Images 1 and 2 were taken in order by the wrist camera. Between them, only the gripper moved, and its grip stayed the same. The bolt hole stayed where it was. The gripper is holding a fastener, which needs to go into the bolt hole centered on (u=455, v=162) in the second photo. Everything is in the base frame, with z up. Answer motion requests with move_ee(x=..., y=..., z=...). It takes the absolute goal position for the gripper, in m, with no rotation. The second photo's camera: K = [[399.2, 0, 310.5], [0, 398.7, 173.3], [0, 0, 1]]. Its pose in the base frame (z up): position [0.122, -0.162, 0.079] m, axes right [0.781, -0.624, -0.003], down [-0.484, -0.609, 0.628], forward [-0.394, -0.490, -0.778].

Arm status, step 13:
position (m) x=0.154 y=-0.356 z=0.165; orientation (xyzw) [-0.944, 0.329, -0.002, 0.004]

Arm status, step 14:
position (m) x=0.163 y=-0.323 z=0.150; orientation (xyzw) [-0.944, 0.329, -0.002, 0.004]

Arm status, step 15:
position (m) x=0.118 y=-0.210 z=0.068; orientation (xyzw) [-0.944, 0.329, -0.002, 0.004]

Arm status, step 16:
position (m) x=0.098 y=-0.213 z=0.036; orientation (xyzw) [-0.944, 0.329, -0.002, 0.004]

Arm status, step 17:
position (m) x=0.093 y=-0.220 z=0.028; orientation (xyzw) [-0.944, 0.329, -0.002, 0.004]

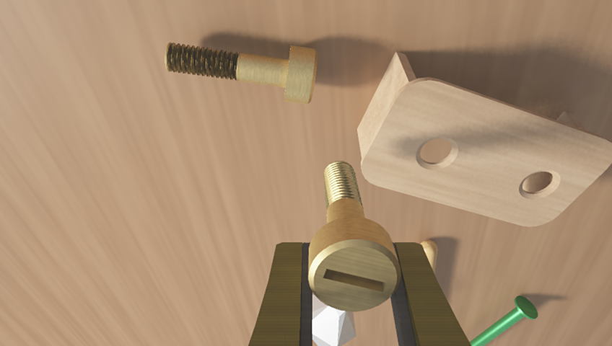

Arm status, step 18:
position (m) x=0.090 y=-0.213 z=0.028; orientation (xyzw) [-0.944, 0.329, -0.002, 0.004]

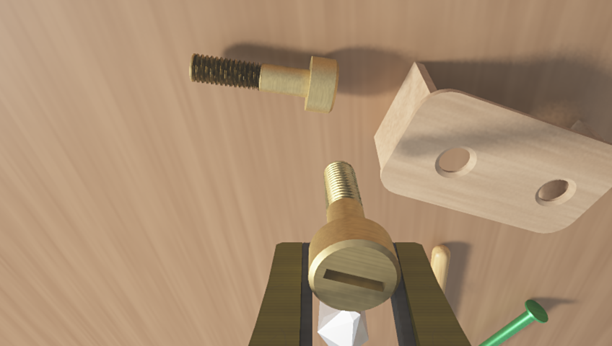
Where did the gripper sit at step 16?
x=0.098 y=-0.213 z=0.036
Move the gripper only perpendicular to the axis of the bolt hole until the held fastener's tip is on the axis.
move_ee(x=0.113, y=-0.237, z=0.028)
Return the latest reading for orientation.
[-0.944, 0.329, -0.002, 0.004]
